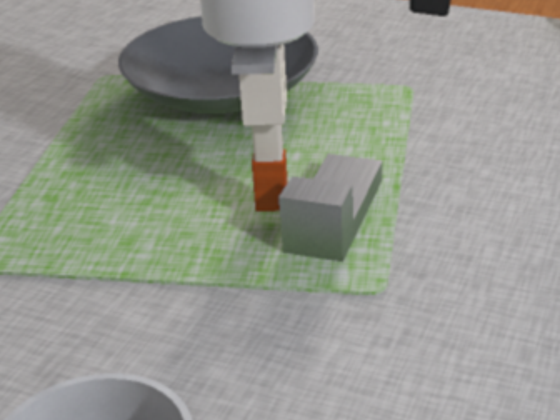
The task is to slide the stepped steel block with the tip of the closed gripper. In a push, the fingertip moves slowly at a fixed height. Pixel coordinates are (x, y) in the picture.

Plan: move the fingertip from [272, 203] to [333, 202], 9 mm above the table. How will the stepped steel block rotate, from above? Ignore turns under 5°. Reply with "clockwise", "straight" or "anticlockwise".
clockwise
